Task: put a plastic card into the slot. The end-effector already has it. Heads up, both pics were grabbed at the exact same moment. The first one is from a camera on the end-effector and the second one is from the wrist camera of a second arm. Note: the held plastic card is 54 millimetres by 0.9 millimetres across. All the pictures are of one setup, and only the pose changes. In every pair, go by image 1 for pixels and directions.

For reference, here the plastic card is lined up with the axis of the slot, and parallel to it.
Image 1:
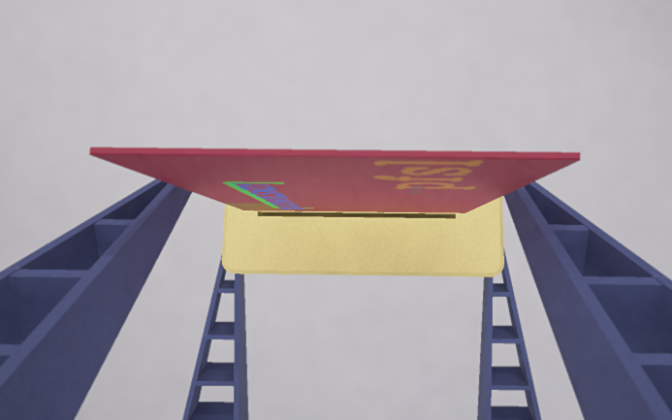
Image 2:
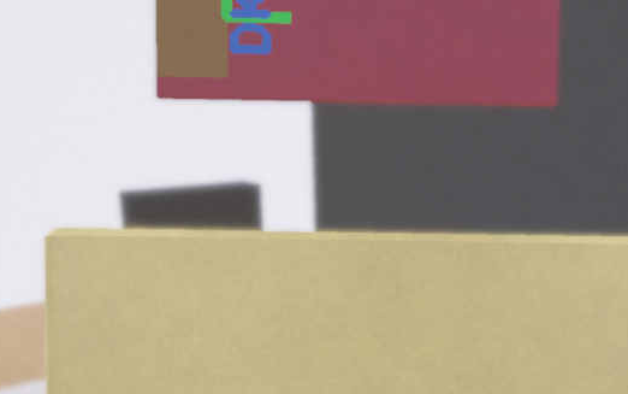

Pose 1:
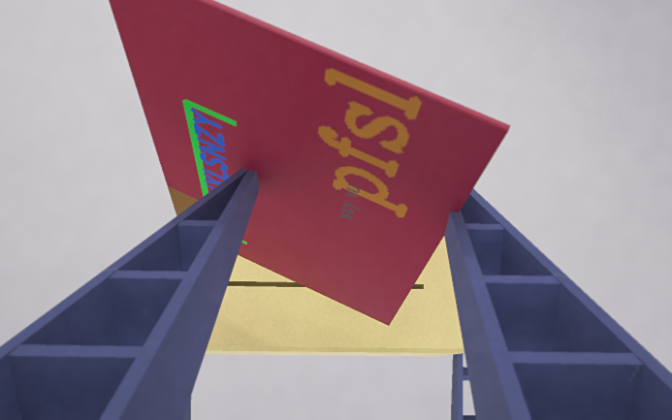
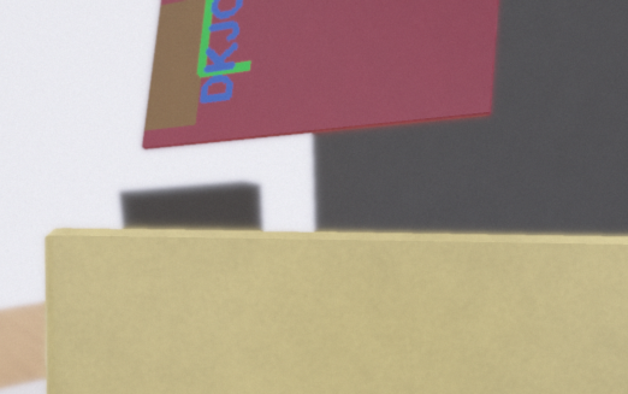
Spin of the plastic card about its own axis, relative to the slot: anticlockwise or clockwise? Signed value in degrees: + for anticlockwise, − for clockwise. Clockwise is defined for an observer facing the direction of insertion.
-24

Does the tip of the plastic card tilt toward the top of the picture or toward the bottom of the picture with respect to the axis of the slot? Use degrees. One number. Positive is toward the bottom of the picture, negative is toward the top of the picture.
+10

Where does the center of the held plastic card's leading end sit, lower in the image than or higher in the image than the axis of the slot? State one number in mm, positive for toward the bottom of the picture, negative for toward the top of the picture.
-0.4

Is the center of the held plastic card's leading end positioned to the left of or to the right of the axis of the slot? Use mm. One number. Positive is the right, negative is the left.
-7.8

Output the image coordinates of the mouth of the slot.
[318, 285]

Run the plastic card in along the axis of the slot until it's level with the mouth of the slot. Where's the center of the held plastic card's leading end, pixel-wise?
[287, 283]

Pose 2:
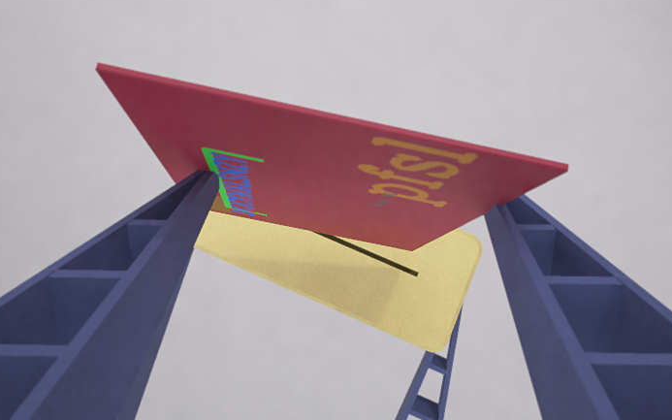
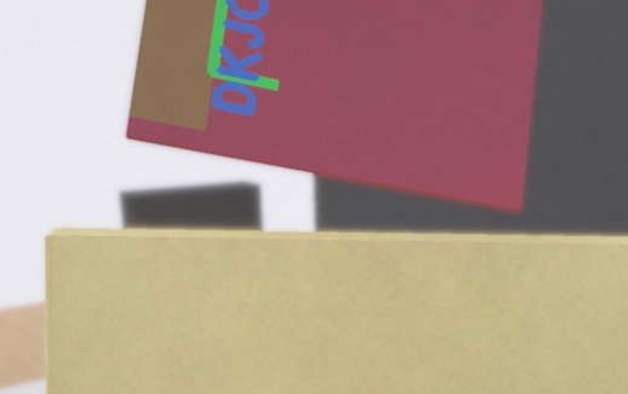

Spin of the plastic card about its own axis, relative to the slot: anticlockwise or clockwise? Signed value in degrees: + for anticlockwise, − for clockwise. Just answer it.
+12

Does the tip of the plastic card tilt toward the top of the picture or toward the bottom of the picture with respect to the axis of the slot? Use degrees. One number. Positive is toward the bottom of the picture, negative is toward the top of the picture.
+6

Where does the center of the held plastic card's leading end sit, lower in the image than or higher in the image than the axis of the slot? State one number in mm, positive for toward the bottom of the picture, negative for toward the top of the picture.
-0.6

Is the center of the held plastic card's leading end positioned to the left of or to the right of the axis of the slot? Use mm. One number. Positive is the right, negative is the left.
-2.9

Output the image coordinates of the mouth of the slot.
[319, 232]

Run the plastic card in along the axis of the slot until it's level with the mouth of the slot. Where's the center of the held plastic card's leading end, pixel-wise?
[307, 229]

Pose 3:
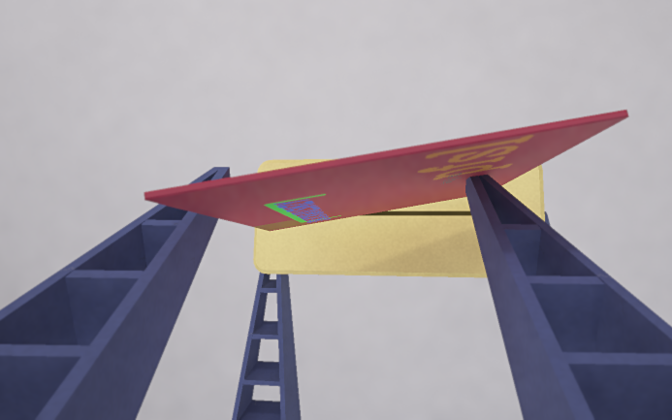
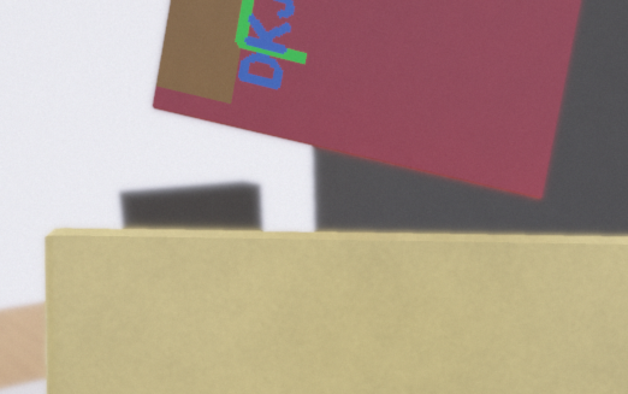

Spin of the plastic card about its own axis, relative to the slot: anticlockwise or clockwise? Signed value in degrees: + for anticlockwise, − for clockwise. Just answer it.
+10

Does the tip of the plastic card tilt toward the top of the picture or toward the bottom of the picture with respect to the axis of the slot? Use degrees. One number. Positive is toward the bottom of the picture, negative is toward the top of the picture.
0

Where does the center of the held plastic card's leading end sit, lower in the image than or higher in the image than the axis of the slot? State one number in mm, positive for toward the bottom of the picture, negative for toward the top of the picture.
0.0

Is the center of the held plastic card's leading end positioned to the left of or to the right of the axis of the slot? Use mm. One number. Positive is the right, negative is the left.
0.0

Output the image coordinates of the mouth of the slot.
[386, 213]

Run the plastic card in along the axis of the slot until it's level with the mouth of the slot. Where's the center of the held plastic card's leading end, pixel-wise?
[386, 213]
